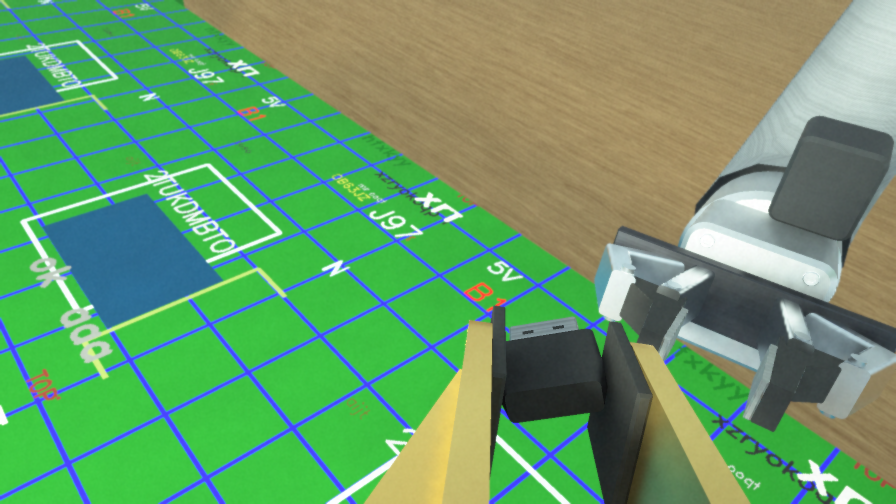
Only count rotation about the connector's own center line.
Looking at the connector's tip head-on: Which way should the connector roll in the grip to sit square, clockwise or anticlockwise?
anticlockwise
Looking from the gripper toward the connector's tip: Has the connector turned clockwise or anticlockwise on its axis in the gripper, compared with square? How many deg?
anticlockwise, 18.7°
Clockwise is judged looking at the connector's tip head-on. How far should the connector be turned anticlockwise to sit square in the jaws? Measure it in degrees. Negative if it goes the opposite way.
18.7
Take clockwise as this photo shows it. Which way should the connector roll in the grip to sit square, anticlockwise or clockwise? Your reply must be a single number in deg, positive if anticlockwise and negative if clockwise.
-18.7
